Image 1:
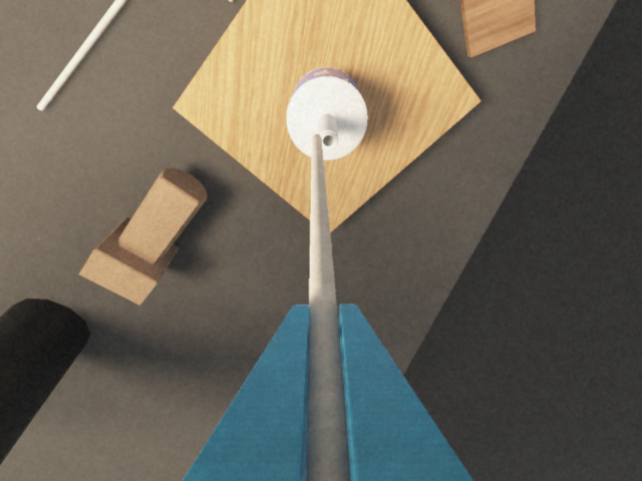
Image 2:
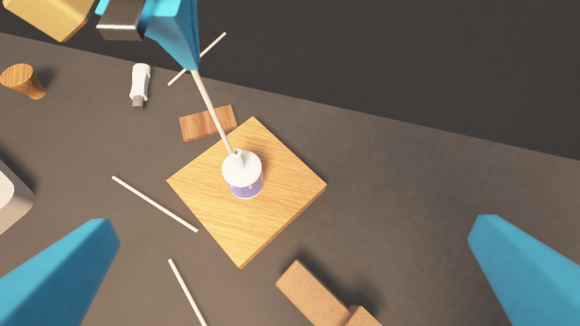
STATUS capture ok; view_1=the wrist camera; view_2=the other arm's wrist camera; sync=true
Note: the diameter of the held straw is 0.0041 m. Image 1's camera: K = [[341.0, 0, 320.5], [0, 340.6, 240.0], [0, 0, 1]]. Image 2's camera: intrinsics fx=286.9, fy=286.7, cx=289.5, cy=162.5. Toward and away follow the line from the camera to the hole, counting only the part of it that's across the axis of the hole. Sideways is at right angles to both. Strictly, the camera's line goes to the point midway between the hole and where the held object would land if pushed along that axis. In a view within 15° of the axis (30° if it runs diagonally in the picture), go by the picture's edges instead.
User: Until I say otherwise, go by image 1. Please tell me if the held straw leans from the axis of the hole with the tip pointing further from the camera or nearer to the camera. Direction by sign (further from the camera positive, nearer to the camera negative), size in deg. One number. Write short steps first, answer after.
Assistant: Tip at (316, 138)
50 mm back along its center line: (318, 180)
If it were straight, that would be at (315, 189)
The difference has a component of 8.5 px nearer to the camera
At about 3.2 px/mm, that's 8.5 / 3.2 = 2.7 mm
Its rear end leans asin(2.7 / 50) = 3° that way, so its tip points further from the camera
Answer: 3
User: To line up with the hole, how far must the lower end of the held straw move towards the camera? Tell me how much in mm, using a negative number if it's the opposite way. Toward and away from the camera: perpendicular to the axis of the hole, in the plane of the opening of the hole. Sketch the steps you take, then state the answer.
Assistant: Image 1: tip at (316, 138), hole at (328, 141)
Image 2: tip at (231, 152), hole at (236, 152)
Let g be the gap along the axis, d the offset away from image 1's camera, and s the offset to the right in image 1
s ≈ -4.8 mm
In image 1 it looks -1.2 mm out along the axis: 0.29 g + 0.96 d + 0.05 s = -1.2
In image 2 it looks 1.3 mm out along the axis: 0.5 g - 0.32 d + 0.81 s = 1.3
Solving: g = 8.2 mm, d = -3.5 mm
Answer: -3.5
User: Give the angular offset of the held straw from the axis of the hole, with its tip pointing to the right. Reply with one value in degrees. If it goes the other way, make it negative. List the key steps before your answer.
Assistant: Tip at (316, 138)
50 mm back along its center line: (318, 180)
If it were straight, that would be at (315, 189)
The difference has a component of 3.6 px to the right
At about 3.45 px/mm, that's 3.6 / 3.45 = 1.0 mm
Its rear end leans asin(1.0 / 50) = 1° that way, so its tip points to the left
Answer: -1
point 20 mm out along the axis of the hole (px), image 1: (329, 156)
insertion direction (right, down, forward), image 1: [0.00, -0.55, 0.84]
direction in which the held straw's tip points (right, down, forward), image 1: [-0.02, -0.50, 0.87]
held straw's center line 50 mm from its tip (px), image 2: (216, 120)
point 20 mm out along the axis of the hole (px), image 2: (233, 141)
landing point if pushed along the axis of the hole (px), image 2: (232, 156)
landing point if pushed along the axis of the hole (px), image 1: (317, 133)
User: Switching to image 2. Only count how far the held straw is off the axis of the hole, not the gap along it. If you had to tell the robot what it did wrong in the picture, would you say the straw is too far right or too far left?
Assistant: I'd say it's too far left.
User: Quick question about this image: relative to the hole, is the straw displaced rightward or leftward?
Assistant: It's displaced leftward.
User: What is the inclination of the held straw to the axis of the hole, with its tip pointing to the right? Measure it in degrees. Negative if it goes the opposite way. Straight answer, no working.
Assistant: 2
